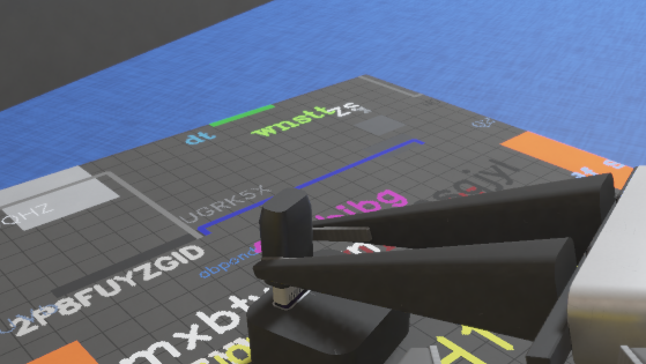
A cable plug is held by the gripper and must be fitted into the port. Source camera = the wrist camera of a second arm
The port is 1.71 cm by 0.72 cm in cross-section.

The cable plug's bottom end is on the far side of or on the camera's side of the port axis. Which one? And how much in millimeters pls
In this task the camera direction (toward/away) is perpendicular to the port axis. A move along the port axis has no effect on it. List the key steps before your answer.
Leading end at (290, 293), port at (292, 296)
Gap along the axis ≈ 1.1 mm
Pushed straight in, it lands at (290, 295)
Its miss has a component of 0.7 px away from the camera
Scale that way ≈ 1.43 px/mm
Offset = 0.7 / 1.43 = 0.5 mm
Final answer: 0.5 mm to the far side
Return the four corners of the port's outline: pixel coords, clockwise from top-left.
(272, 304), (296, 283), (310, 288), (287, 309)
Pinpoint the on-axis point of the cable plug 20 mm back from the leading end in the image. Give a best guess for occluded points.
(288, 253)
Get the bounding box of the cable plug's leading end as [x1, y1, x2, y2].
[272, 281, 308, 306]
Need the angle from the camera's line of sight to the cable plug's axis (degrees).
54
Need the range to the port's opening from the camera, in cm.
28.8 cm
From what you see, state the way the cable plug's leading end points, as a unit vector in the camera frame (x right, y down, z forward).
[0.00, 0.82, 0.57]
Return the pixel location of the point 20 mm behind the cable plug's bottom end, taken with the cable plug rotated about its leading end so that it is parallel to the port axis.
(288, 253)
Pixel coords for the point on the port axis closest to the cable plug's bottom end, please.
(291, 294)
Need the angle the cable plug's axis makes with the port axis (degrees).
0
